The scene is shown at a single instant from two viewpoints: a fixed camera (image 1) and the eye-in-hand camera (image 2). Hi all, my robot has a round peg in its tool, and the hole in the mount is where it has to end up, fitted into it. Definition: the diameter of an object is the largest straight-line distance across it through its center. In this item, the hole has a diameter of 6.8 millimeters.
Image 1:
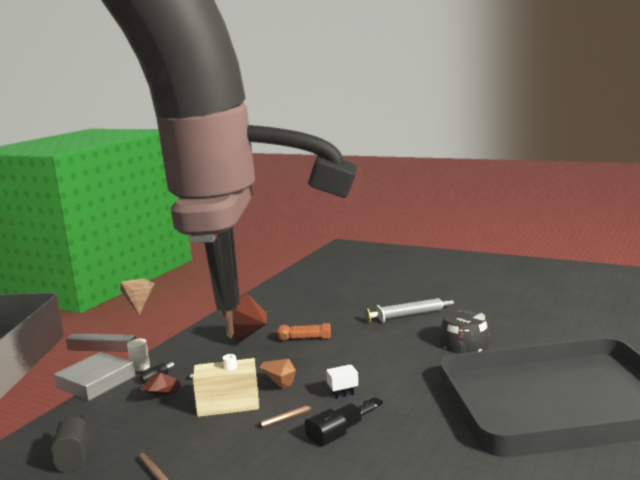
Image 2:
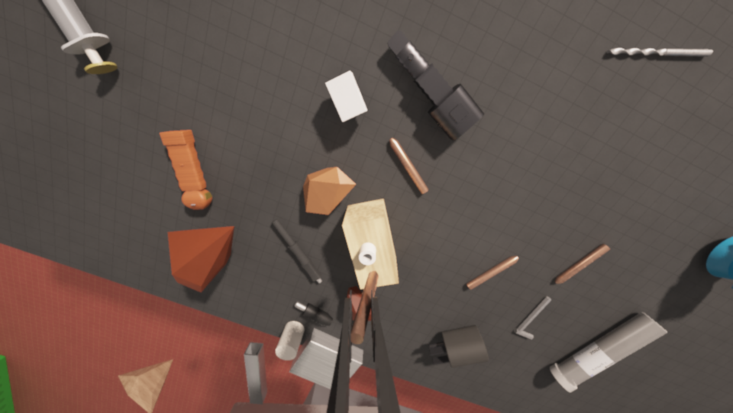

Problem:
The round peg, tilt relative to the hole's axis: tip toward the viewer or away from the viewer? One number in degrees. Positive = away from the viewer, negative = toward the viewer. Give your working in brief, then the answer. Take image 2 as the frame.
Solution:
Tip at (374, 272)
30 mm back along its center line: (364, 307)
If it were straight, that would be at (373, 308)
The difference has a component of 0.2 px toward the viewer
At about 1.56 px/mm, that's 0.2 / 1.56 = 0.1 mm
Its tail end leans asin(0.1 / 30) = 0° that way
So: 0
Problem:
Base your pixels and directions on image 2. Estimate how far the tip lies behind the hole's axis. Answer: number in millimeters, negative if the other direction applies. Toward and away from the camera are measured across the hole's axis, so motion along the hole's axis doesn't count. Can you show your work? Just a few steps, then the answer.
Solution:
Image 2: tip at (374, 272), hole at (367, 257)
Image 1: tip at (230, 337), hole at (229, 357)
Let g be the gap along the axis, d the offset away from image 2's camera, and s the offset to the right in image 2
s ≈ 5.0 mm
In image 2 it looks 8.1 mm out along the axis: 0.55 g + 0.83 d - 0.02 s = 8.1
In image 1 it looks 17.2 mm out along the axis: 0.91 g + 0.13 d - 0.41 s = 17.2
Solving: g = 21.8 mm, d = -4.6 mm
So: -4.6
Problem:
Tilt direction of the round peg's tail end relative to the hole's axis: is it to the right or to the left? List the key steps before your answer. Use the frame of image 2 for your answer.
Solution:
Tip at (374, 272)
30 mm back along its center line: (364, 307)
If it were straight, that would be at (373, 308)
The difference has a component of 9.0 px to the left
At about 2.0 px/mm, that's 9.0 / 2.0 = 4.5 mm
Its tail end leans asin(4.5 / 30) = 9° that way, so its tip points to the right
So: Left
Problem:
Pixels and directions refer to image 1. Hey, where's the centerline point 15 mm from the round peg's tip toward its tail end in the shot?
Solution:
(229, 321)
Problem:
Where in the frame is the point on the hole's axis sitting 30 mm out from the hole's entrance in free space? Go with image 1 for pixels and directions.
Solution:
(225, 327)
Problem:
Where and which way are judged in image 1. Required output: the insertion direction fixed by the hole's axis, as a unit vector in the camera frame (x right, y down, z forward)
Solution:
[0.06, 0.96, 0.27]
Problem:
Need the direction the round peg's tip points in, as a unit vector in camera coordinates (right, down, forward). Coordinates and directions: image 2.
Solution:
[0.19, -0.36, 0.91]
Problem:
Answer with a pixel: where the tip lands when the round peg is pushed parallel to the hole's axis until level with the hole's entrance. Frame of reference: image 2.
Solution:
(375, 252)
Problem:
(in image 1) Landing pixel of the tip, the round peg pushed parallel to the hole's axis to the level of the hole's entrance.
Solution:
(232, 359)
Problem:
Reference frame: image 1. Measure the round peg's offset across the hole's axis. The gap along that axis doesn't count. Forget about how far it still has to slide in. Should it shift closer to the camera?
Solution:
No
